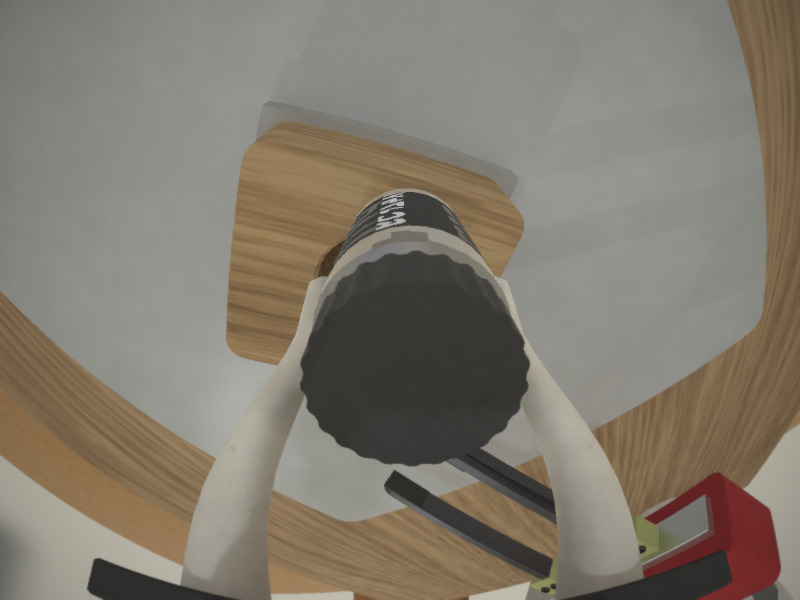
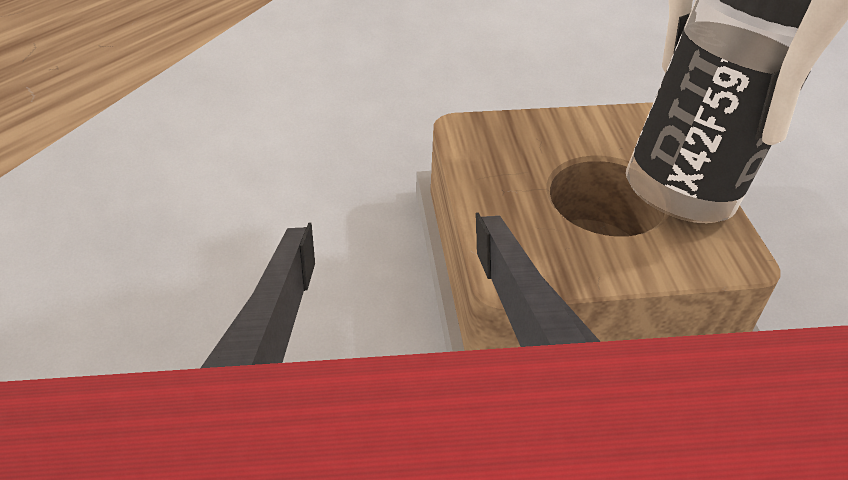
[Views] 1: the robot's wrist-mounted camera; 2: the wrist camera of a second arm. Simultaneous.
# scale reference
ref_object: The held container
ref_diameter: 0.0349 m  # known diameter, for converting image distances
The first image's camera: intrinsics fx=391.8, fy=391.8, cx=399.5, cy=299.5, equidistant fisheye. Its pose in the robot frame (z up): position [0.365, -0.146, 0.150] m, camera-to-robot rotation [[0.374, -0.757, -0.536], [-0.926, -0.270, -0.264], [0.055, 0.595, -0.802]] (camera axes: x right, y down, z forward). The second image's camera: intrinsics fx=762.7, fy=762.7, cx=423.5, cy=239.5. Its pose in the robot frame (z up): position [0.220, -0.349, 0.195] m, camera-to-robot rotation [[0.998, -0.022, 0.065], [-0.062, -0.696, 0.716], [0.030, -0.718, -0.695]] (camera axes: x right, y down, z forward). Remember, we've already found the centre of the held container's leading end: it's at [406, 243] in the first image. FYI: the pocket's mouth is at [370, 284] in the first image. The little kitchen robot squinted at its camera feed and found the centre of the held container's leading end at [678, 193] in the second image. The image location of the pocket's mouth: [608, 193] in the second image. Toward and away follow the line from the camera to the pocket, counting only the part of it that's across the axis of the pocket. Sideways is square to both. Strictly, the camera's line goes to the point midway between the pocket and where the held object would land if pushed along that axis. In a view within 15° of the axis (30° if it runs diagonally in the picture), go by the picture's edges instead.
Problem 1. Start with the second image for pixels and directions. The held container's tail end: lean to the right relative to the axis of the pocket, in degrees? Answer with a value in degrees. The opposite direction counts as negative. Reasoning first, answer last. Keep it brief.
Leading end at [678, 193]
50 mm back along its center line: [749, 41]
If it were straight, that would be at [727, 49]
The difference has a component of 20.0 px to the right
At about 3.93 px/mm, that's 20.0 / 3.93 = 5.1 mm
Its tail end leans asin(5.1 / 50) = 6° that way, so its leading end points to the left
Answer: +6
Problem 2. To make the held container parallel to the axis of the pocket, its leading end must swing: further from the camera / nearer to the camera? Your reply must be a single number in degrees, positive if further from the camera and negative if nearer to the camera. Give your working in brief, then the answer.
Leading end at [678, 193]
50 mm back along its center line: [749, 41]
If it were straight, that would be at [727, 49]
The difference has a component of 16.6 px further from the camera
At about 1.77 px/mm, that's 16.6 / 1.77 = 9.4 mm
Its tail end leans asin(9.4 / 50) = 11° that way, so its leading end points nearer to the camera
Answer: +11
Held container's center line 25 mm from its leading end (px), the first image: [408, 271]
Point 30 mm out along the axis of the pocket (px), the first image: [370, 344]
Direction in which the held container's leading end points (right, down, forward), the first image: [0.00, -0.42, 0.91]
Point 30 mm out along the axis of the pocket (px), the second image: [629, 114]
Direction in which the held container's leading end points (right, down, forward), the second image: [-0.19, 0.79, 0.58]
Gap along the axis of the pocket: 3.4 mm
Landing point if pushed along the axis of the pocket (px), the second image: [675, 201]
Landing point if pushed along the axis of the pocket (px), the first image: [405, 238]
